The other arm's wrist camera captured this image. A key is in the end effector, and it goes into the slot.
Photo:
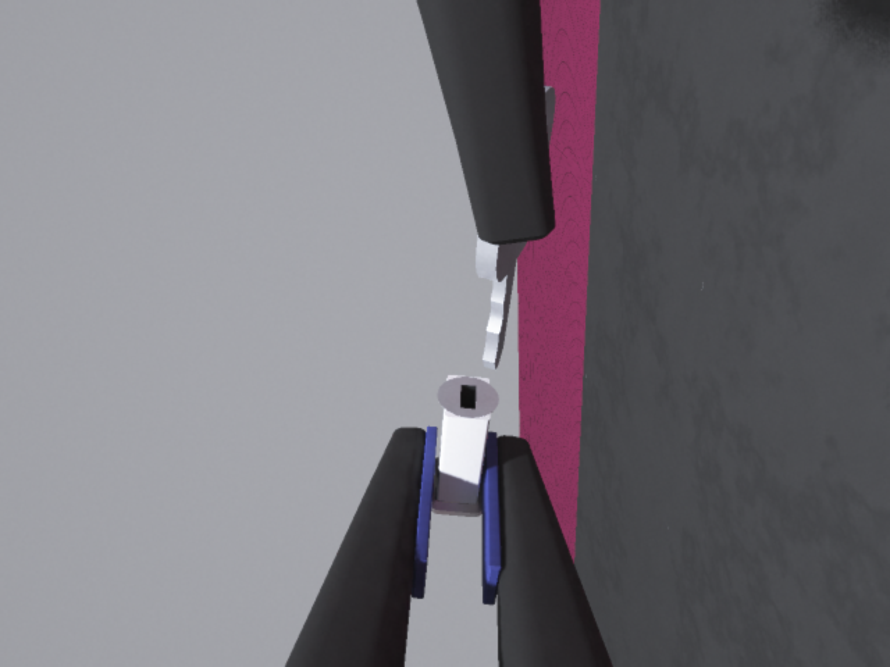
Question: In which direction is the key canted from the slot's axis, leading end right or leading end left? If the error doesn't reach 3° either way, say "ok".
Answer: ok
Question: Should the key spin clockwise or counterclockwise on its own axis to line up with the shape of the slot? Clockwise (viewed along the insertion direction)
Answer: counterclockwise
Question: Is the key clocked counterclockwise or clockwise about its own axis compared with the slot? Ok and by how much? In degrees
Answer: clockwise, 18°
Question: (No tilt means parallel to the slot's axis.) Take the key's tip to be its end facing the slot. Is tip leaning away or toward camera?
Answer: toward
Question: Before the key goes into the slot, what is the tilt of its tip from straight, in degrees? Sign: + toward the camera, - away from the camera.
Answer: +2°
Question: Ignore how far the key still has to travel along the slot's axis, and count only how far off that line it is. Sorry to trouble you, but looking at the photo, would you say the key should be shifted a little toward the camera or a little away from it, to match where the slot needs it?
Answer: toward
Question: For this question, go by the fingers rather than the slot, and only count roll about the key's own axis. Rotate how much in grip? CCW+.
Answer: +16°
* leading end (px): [491, 365]
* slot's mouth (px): [468, 396]
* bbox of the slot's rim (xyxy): [459, 384, 476, 409]
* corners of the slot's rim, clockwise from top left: [460, 384], [476, 385], [475, 409], [459, 408]
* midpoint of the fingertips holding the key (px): [518, 178]
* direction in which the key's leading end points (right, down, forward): [-0.07, 0.82, 0.57]
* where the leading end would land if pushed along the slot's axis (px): [487, 394]
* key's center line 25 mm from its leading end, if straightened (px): [507, 253]
